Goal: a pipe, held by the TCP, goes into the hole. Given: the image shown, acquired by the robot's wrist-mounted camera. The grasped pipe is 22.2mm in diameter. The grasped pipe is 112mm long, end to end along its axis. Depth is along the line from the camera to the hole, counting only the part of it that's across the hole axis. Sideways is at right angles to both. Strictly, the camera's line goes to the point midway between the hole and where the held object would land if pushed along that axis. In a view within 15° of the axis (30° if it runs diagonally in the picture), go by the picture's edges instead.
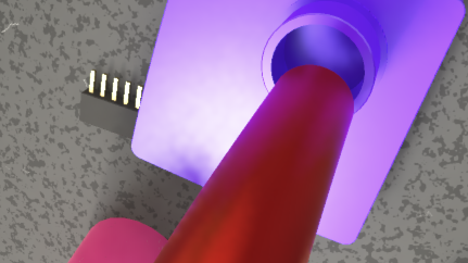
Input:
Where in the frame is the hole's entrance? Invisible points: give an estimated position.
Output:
(317, 70)

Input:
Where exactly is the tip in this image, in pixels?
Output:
(312, 105)

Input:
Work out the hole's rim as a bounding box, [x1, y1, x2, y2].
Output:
[270, 24, 364, 115]

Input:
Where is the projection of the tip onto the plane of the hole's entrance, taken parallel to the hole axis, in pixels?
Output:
(317, 95)

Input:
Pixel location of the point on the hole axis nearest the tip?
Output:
(312, 79)

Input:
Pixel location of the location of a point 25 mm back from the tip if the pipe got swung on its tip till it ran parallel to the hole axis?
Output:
(291, 146)

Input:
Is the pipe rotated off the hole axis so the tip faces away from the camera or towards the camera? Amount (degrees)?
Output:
0°

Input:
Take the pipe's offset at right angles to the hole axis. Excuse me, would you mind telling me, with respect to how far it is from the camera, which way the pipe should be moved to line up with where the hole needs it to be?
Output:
Nearer the camera

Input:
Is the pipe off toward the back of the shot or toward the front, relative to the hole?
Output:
Toward the back

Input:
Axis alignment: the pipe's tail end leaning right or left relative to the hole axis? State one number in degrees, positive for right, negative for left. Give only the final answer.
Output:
0

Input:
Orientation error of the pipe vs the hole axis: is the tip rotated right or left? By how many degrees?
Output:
0°
